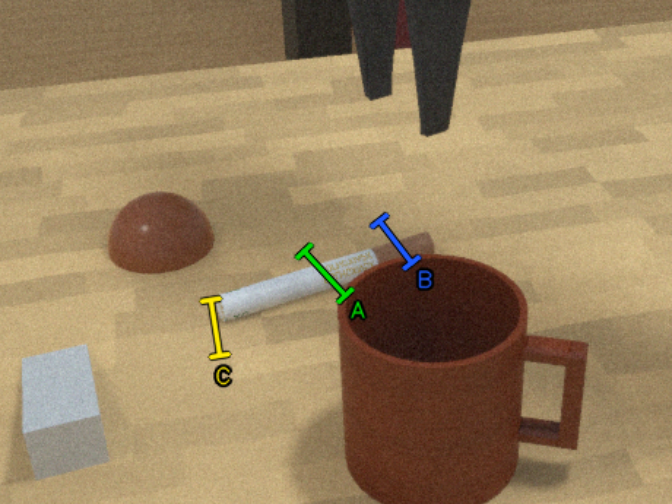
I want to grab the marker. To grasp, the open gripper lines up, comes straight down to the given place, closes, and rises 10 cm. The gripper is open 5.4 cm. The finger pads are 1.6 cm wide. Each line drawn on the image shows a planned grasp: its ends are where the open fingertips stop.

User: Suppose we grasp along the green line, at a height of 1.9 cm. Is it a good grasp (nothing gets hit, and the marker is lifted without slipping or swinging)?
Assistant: No
